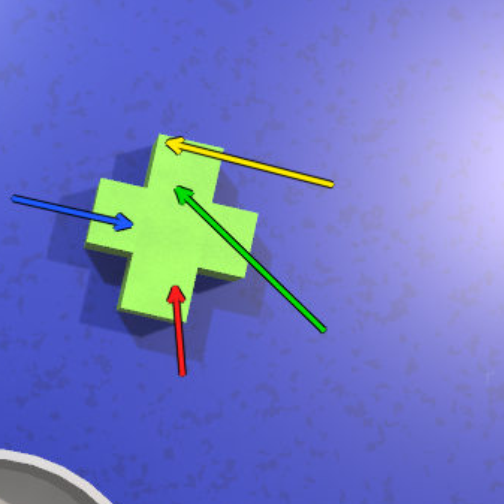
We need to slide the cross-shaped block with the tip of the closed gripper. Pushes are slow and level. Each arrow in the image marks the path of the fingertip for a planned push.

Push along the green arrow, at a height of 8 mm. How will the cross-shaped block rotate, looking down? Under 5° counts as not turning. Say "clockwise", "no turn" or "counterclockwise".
counterclockwise
